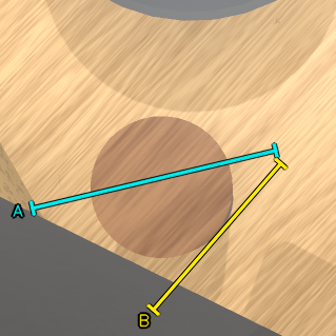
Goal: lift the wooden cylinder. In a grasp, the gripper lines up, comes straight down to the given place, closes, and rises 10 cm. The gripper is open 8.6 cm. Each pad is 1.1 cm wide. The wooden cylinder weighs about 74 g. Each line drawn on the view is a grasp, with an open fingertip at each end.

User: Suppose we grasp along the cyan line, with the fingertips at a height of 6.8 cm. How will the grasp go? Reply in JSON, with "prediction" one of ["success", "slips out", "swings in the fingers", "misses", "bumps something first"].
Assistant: {"prediction": "misses"}
